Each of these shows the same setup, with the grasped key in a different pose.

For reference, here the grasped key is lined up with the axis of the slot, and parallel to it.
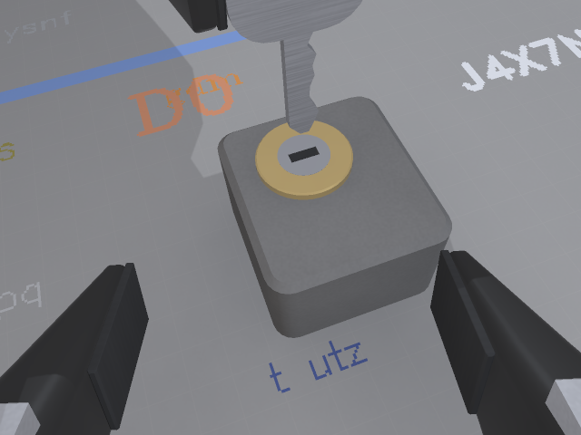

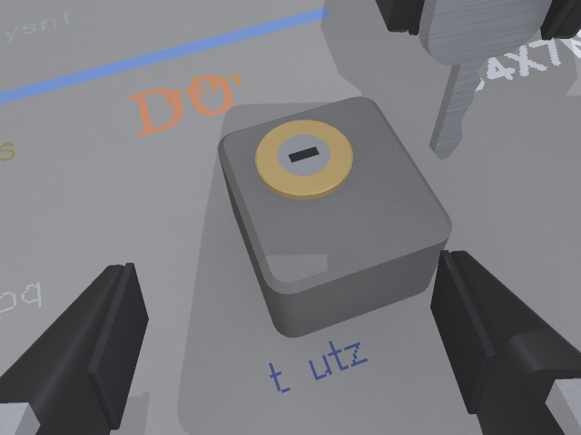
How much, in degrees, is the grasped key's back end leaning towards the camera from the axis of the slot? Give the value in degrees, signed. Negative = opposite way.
-7.7
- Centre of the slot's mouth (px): (303, 154)
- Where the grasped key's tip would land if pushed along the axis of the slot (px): (440, 158)

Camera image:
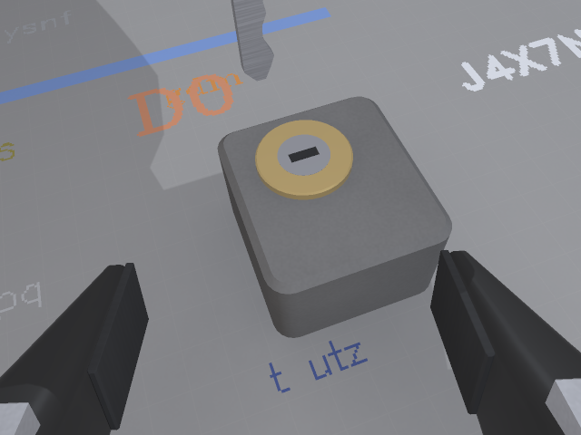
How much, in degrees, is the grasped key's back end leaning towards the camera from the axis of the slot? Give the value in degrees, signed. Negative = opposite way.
0.0
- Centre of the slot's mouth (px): (303, 154)
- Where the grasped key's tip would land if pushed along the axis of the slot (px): (267, 135)

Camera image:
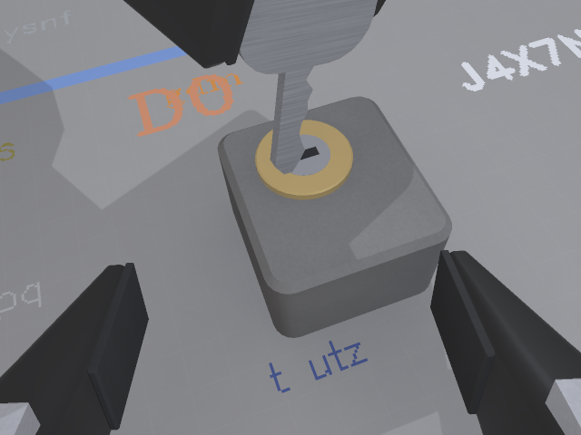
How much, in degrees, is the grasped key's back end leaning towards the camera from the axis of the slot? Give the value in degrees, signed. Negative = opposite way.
-7.0
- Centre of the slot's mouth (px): (303, 154)
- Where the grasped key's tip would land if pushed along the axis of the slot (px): (287, 191)

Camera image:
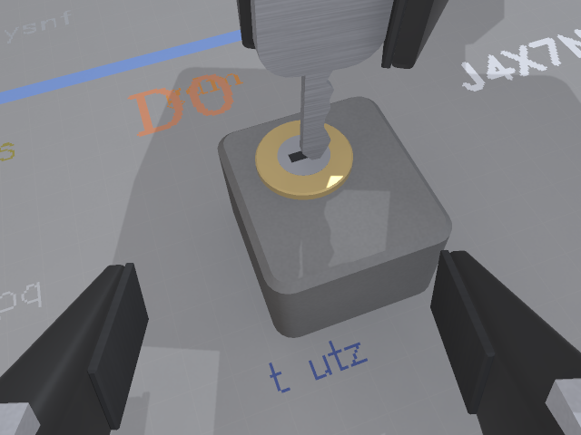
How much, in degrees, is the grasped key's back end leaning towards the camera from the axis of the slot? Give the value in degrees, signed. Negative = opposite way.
-1.2
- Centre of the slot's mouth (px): (303, 154)
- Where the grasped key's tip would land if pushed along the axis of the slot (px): (314, 156)

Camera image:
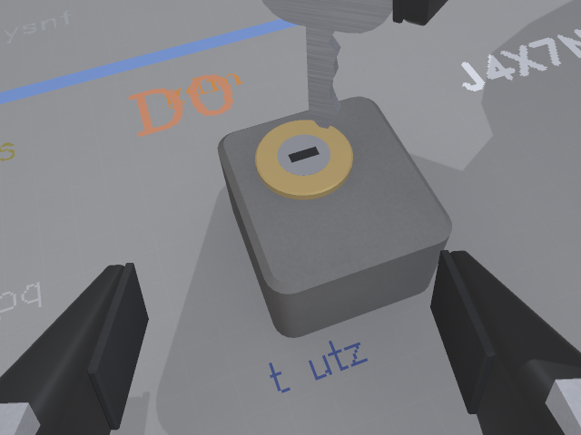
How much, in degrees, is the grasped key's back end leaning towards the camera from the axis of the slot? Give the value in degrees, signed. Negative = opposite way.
-1.5
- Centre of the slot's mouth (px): (303, 154)
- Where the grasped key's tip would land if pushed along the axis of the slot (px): (324, 146)

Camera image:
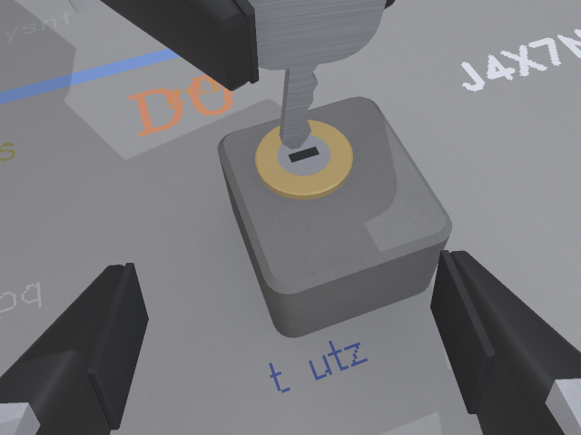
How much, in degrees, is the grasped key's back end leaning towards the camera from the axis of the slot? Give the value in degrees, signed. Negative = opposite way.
+3.8
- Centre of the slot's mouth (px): (303, 154)
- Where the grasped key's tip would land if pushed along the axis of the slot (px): (294, 154)

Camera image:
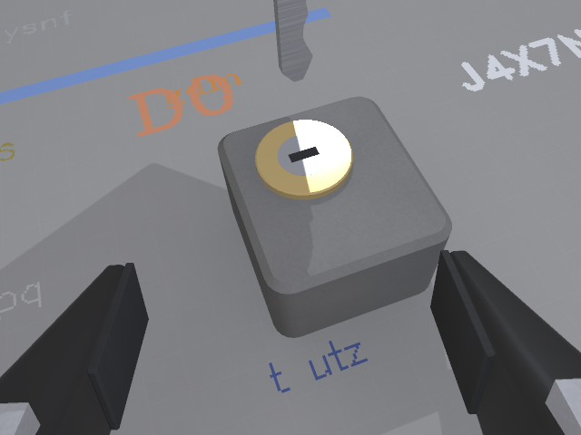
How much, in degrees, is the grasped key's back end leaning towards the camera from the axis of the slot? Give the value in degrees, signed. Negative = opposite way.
+0.6
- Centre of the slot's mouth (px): (303, 154)
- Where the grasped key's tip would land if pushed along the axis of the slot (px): (299, 137)
